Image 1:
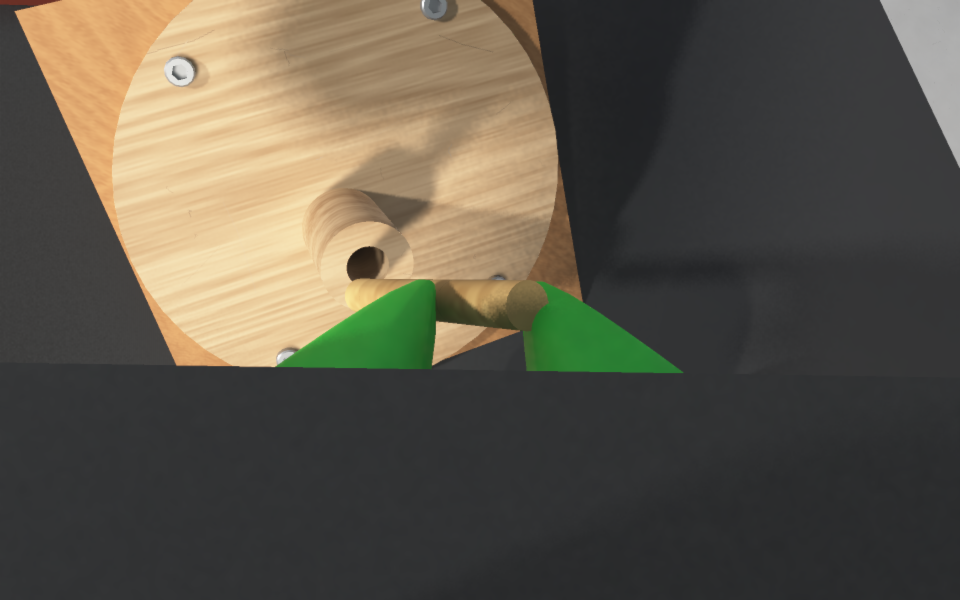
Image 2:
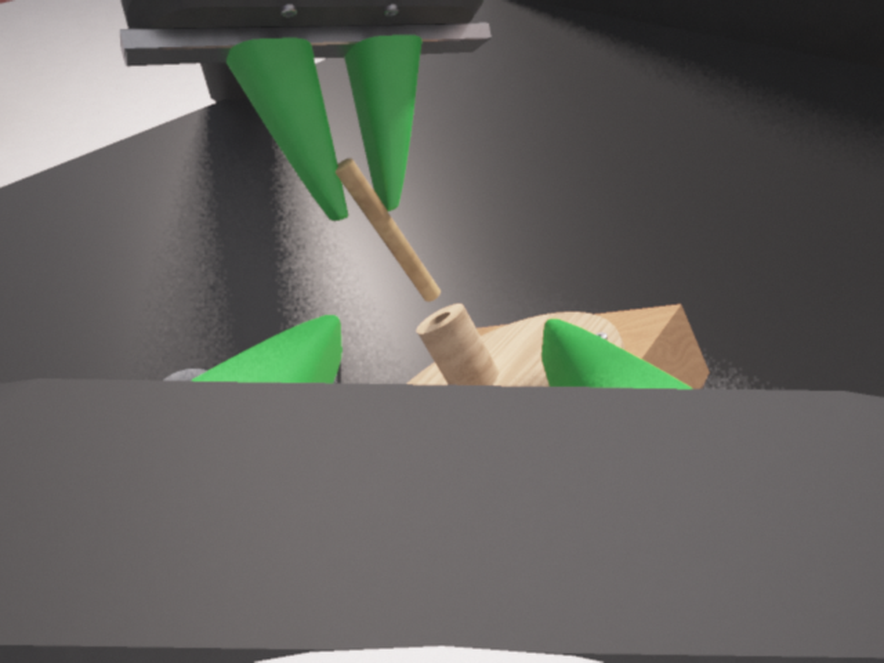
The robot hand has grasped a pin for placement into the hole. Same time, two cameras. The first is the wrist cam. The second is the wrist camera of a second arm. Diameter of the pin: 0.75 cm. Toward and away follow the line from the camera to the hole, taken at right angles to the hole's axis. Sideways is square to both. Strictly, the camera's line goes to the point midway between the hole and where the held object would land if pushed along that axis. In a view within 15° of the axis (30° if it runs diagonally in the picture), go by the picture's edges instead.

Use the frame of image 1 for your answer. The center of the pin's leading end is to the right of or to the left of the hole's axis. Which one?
Left
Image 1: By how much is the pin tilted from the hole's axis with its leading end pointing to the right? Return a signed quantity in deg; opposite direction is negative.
-19
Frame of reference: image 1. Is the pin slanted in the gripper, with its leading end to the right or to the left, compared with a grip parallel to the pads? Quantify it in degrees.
Left, 31 degrees
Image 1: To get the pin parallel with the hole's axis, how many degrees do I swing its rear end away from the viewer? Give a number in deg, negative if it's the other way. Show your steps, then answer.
Leading end at (361, 295)
50 mm back along its center line: (476, 302)
If it were straight, that would be at (422, 406)
The difference has a component of 49.2 px toward the viewer
At about 5.26 px/mm, that's 49.2 / 5.26 = 9.4 mm
Its rear end leans asin(9.4 / 50) = 11° that way, so its leading end points away from the viewer
So: 11
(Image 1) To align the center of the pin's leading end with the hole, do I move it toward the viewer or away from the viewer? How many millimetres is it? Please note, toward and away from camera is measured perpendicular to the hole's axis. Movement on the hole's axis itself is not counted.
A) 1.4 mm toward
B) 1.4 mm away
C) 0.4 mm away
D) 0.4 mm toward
A
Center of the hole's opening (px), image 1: (368, 266)
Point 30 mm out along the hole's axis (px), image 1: (399, 316)
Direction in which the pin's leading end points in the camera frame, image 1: [-0.51, -0.03, 0.86]
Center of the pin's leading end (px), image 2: (432, 294)
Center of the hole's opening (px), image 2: (439, 318)
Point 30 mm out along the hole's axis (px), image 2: (403, 254)
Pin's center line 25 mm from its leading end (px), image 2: (401, 250)
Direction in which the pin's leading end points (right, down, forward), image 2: [0.45, 0.63, 0.63]
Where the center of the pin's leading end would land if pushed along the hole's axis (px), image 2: (442, 313)
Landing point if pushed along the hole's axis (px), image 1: (353, 281)
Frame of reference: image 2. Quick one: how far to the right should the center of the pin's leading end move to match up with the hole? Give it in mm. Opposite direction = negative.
-2.0
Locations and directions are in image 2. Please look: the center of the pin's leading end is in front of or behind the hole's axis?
Behind
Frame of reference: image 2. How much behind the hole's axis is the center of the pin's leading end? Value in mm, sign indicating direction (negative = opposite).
4.4
